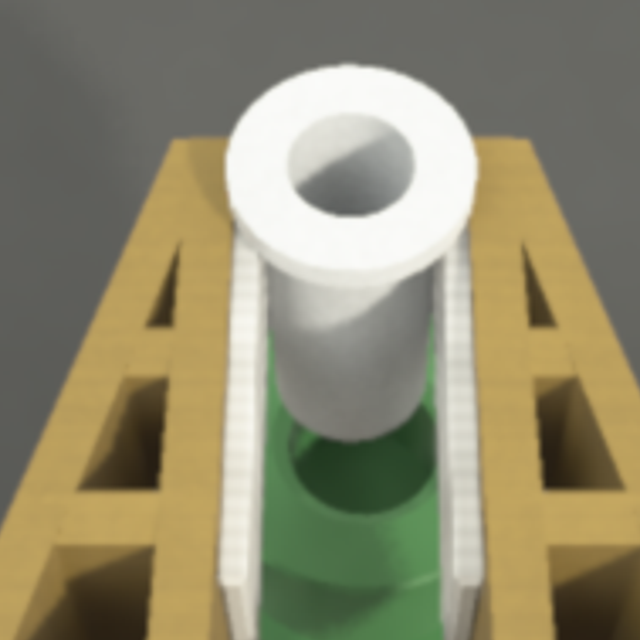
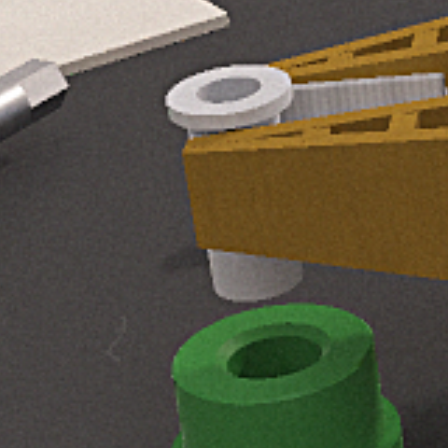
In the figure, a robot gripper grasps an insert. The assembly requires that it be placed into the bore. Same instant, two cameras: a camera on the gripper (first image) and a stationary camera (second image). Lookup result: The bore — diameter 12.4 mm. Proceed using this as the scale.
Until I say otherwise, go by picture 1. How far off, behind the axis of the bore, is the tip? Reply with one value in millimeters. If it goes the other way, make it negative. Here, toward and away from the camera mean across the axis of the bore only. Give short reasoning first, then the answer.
Picture 1: tip at [351, 371], bore at [363, 437]
Picture 2: tip at [258, 279], bore at [273, 350]
Let g be the gap along the axis, d the offset away from picture 1's camera, and s the offset to the right in picture 1
s ≈ -1.0 mm
In picture 1 it looks 4.9 mm out along the axis: 0.44 g + 0.9 d + 0.01 s = 4.9
In picture 2 it looks 9.1 mm out along the axis: 0.89 g + 0.1 d + 0.45 s = 9.1
Solving: g = 10.7 mm, d = 0.2 mm
Answer: 0.2

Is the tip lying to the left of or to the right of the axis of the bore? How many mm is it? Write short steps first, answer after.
Tip at [351, 371], bore at [363, 437]
Gap along the axis ≈ 10.8 mm
Pushed straight in, it lands at [350, 434]
Its miss has a component of 12.9 px to the left
Scale that way ≈ 12.27 px/mm
Offset = 12.9 / 12.27 = 1.1 mm
Answer: Left, 1.1 mm

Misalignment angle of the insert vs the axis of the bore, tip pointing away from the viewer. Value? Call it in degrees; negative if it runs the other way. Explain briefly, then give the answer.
Tip at [351, 371]
20 mm back along its center line: [351, 223]
If it were straight, that would be at [351, 226]
The difference has a component of 3.1 px away from the viewer
At about 12.82 px/mm, that's 3.1 / 12.82 = 0.2 mm
Its top leans asin(0.2 / 20) = 1° that way, so its tip points toward the viewer
Answer: -1
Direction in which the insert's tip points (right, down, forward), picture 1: [0.00, 0.54, 0.84]
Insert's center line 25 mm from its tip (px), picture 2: [230, 101]
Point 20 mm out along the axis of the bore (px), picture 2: [252, 211]
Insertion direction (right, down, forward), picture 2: [0.08, 0.94, 0.33]
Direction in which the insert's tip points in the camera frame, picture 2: [0.09, 0.94, 0.33]
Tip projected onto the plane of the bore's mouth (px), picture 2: [269, 354]
